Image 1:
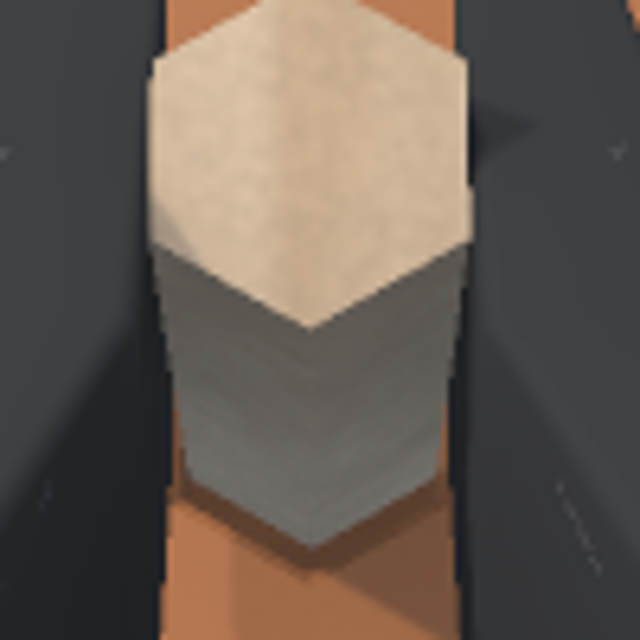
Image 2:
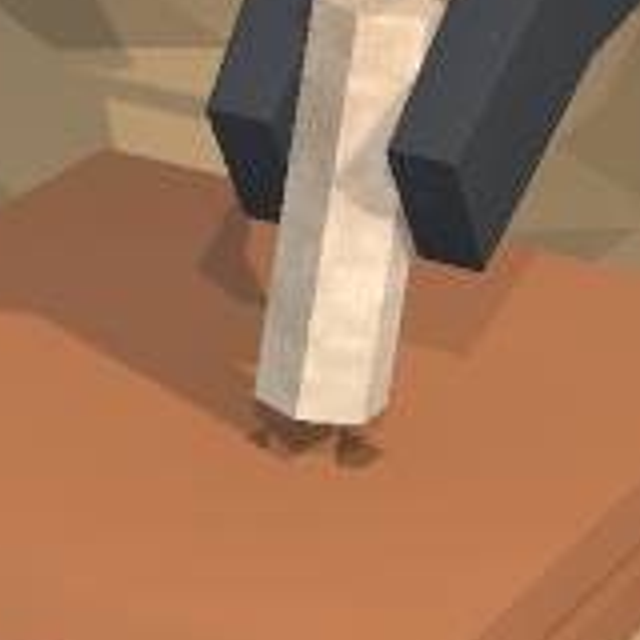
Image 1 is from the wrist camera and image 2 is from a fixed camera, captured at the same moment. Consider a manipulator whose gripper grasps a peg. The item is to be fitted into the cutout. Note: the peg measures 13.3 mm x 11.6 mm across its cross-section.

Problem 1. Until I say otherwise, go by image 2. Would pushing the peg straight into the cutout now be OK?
Yes. It's lined up and straight, so push it straight in.
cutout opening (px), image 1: (309, 426)
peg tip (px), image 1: (312, 406)
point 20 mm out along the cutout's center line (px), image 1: (309, 325)
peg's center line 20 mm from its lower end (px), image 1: (311, 301)
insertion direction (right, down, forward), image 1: [0.00, 0.38, 0.92]
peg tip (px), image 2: (320, 401)
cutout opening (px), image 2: (315, 440)
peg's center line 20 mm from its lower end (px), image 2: (349, 215)
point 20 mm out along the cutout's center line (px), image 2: (343, 256)
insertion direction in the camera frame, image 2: [-0.06, 0.93, 0.37]
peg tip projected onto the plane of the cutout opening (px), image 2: (314, 440)
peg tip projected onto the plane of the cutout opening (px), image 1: (312, 426)

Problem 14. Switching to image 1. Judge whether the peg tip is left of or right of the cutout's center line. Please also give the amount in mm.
0.1 mm right
